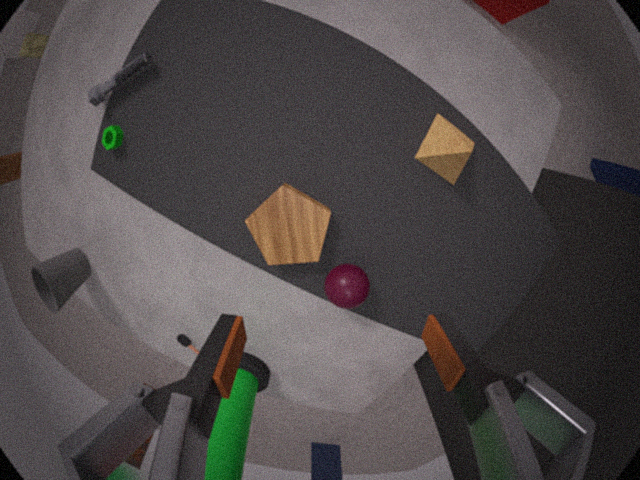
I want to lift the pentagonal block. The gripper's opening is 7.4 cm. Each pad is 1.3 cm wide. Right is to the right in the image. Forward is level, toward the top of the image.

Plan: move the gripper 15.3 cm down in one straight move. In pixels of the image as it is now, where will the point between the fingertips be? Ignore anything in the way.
(324, 219)

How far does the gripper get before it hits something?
About 14.1 cm
